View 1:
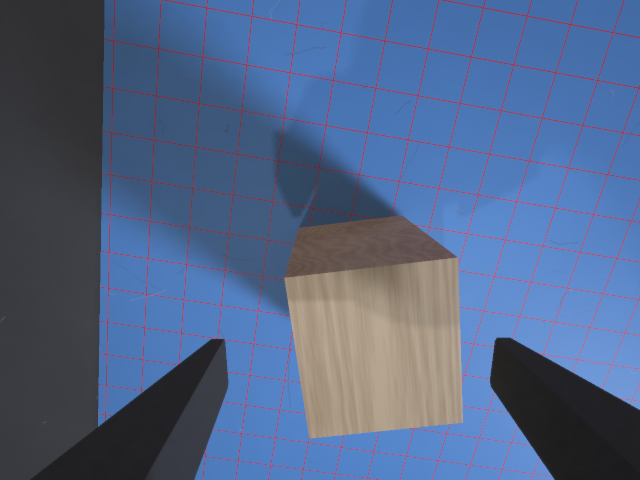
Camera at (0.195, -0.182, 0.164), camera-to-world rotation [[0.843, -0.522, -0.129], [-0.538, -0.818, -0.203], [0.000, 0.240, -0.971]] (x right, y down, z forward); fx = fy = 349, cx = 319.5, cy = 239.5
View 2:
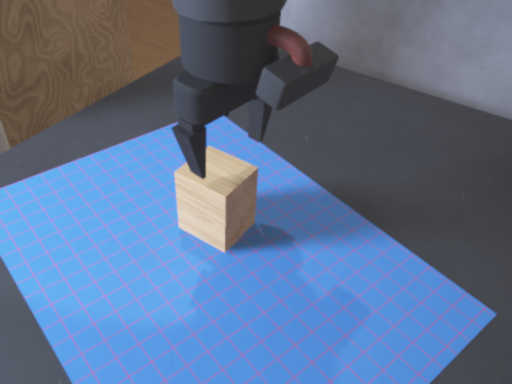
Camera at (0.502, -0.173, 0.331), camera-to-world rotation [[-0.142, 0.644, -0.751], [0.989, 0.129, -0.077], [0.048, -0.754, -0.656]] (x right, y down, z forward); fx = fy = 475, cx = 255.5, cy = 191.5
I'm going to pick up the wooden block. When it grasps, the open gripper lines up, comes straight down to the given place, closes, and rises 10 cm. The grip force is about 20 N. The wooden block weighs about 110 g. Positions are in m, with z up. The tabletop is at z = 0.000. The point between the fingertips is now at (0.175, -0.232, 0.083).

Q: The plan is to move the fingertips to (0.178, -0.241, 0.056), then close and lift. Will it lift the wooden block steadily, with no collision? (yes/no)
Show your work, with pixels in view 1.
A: Open fingertips: (269, 331) and (472, 329)
Their height above the table: 0.056 m
Way in: clear.
The fingers overlap it by 0.013 m from their tips.
Width at the pads: 0.051 m
Once gripped, the pads press on it about 5° from head-on.
Weight: about 110 g
Center of mass: (364, 305), 0.001 m horizontally from the middle of where it's gripped
The pads can hold that.
Answer: yes

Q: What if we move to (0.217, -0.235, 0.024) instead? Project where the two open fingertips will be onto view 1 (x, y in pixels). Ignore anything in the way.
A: (350, 236) and (518, 235)

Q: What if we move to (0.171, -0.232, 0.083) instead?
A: (213, 369) and (477, 368)

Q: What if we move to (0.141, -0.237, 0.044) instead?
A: (189, 354) and (368, 353)

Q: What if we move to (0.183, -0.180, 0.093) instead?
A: (92, 177) and (437, 175)
